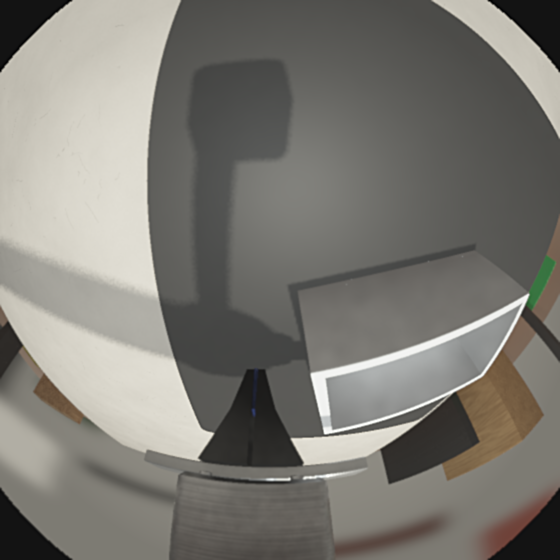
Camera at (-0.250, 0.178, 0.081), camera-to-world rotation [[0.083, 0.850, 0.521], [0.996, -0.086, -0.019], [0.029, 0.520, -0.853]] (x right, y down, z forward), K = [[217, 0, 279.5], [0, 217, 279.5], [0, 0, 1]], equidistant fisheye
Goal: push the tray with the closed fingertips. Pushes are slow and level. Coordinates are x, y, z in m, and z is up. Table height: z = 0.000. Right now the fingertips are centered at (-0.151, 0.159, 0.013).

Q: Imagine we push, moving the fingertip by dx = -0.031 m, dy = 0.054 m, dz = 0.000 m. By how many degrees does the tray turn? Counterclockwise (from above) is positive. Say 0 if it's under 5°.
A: -19
